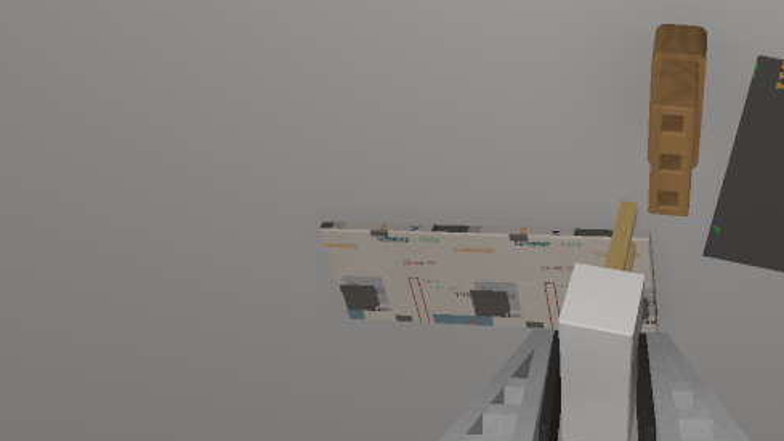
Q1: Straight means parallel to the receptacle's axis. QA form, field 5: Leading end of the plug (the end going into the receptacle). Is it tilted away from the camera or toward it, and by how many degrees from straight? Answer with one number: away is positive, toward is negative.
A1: -4°

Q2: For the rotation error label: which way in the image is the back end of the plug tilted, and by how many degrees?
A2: Left, 4°

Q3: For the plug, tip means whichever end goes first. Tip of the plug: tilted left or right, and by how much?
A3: Right by 4°

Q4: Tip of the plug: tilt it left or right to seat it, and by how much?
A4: Left by 4°

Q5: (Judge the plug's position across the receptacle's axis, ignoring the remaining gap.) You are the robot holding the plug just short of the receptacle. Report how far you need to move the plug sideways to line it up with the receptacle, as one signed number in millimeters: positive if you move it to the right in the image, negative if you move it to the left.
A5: +8.0 mm

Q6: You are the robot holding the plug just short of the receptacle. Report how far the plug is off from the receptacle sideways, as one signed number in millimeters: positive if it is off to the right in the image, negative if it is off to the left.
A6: -8.0 mm
